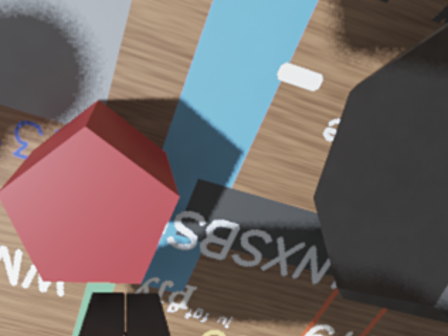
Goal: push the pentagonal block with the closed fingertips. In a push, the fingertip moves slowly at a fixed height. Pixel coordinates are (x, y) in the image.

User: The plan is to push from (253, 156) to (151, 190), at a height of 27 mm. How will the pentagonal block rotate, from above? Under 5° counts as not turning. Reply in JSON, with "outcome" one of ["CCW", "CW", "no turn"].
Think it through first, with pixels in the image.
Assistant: In the image, it goes mostly left.
The center of mass is at (95, 193). Projected to the push's height, it's at (92, 207).
The push's line passes through the center of mass.
Pushing left, through the center of mass, slides it with almost no turn.
Answer: {"outcome": "no turn"}
